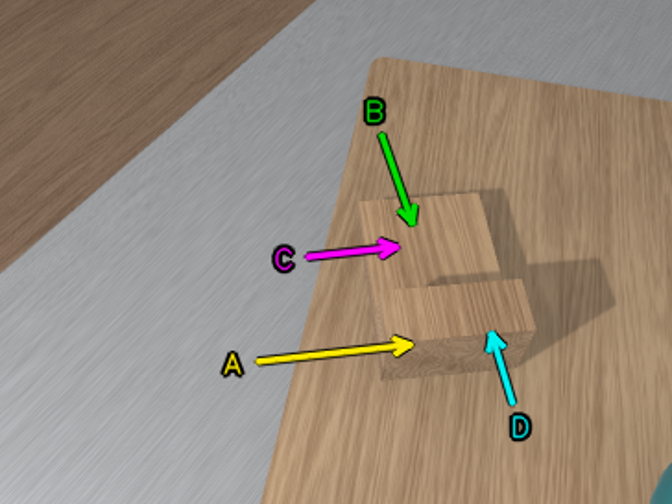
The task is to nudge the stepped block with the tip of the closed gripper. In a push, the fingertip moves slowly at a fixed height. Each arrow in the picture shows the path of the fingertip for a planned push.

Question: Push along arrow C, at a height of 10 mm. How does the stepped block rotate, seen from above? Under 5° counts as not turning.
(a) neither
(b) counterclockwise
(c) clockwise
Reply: c
